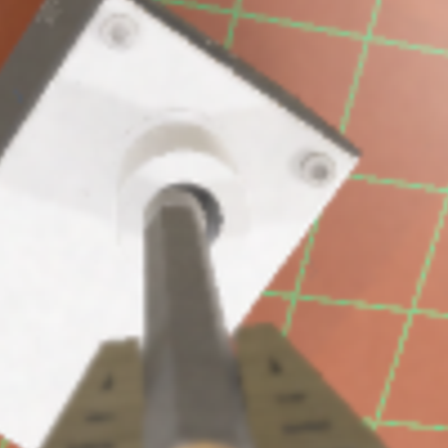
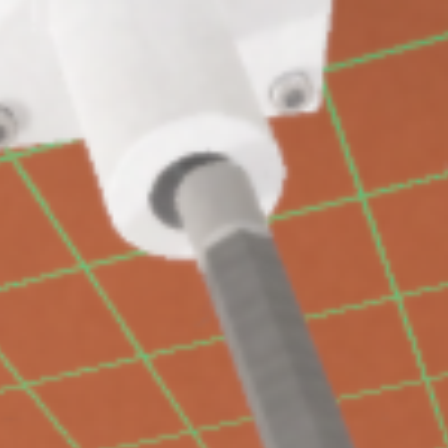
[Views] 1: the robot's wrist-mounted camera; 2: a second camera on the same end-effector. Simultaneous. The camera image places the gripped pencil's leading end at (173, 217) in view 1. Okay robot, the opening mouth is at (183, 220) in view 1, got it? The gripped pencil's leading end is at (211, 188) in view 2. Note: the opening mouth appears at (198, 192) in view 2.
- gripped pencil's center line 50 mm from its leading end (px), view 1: (182, 301)
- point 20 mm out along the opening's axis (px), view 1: (188, 249)
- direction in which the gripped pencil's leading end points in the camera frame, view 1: [0.00, -0.29, 0.96]
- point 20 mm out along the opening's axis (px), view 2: (242, 311)
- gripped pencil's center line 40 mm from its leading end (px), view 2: (305, 438)
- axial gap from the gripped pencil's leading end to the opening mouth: 0.2 mm
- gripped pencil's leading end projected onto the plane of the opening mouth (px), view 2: (211, 187)
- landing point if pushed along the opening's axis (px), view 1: (173, 217)

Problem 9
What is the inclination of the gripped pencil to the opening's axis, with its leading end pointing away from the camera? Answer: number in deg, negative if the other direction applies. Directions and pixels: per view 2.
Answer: 0
